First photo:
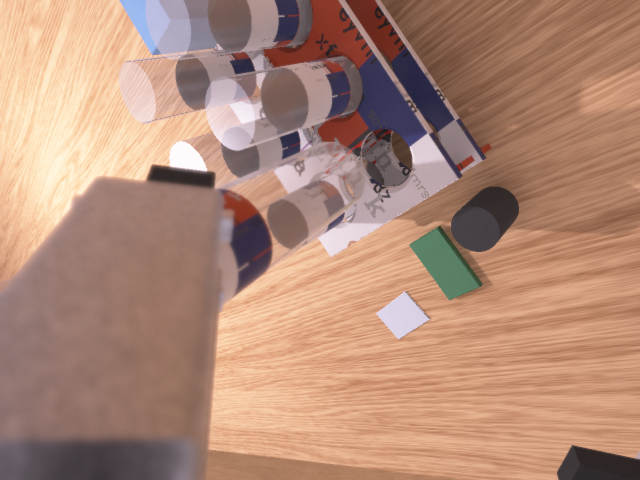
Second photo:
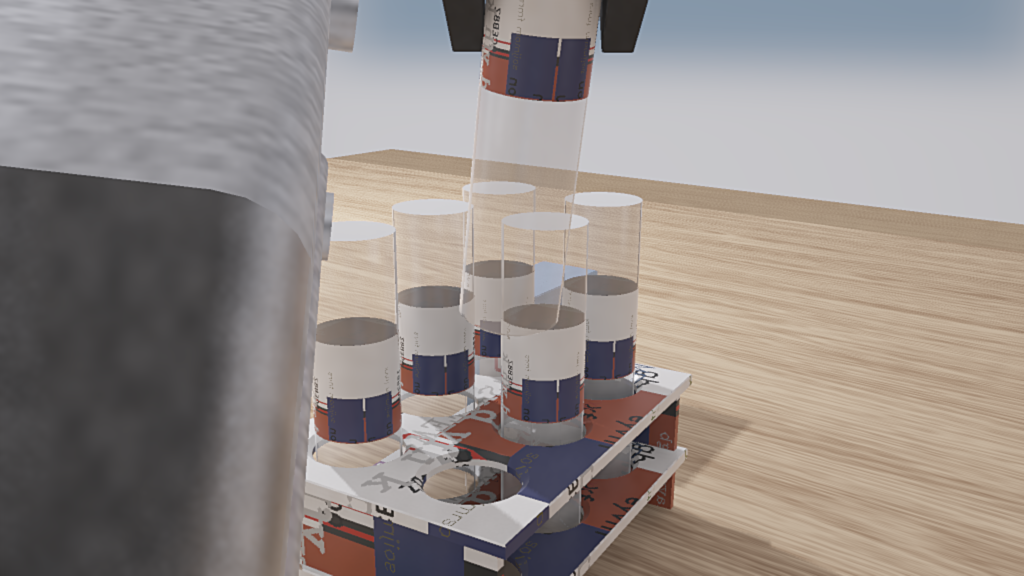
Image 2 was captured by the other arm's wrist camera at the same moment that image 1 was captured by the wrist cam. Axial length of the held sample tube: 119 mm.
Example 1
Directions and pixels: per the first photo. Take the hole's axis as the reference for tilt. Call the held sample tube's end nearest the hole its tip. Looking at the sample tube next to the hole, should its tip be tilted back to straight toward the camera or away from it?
Its tip should be tilted back toward the camera.

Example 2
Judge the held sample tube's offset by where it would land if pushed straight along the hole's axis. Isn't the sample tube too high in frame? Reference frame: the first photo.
Yes

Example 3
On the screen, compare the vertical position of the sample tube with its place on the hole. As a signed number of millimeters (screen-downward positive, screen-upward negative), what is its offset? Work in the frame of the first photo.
-3.4 mm

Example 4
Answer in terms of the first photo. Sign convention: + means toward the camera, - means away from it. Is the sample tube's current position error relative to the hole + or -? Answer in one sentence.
The error is +.
